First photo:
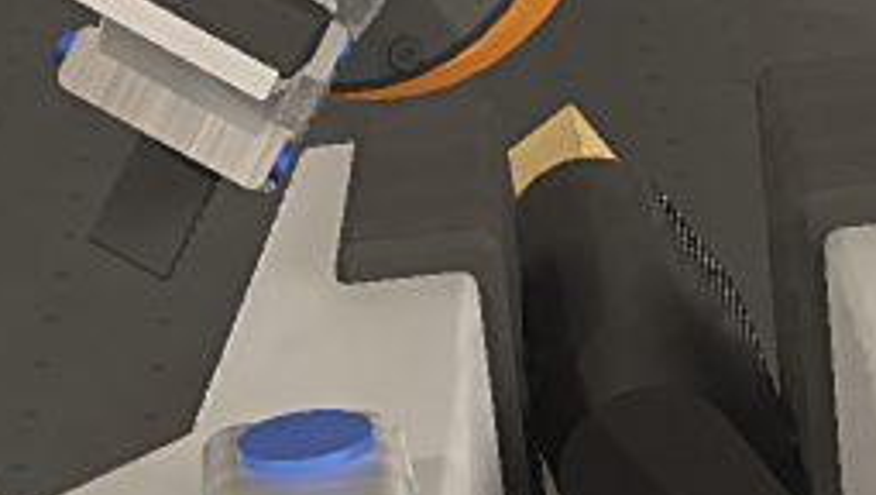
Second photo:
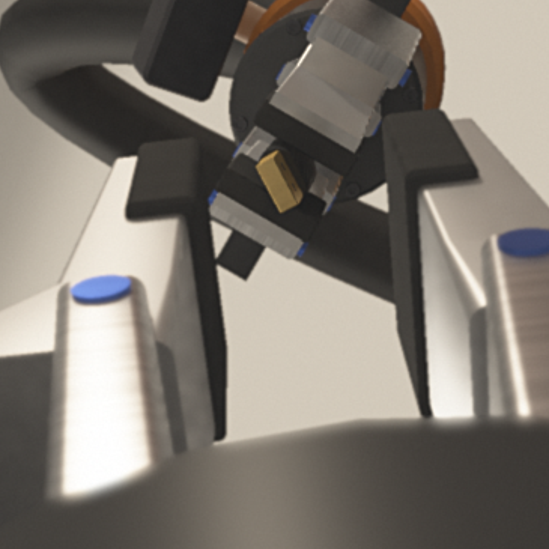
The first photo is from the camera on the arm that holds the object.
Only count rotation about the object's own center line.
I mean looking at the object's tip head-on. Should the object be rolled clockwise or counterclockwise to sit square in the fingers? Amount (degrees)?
counterclockwise, 32 deg
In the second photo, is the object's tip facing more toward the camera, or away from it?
toward
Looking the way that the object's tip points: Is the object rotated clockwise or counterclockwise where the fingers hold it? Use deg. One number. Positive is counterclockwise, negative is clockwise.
32
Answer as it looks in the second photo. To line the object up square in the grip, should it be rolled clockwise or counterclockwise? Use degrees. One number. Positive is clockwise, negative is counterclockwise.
-32
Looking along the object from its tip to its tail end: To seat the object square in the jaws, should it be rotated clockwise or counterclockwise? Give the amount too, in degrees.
counterclockwise, 32 deg
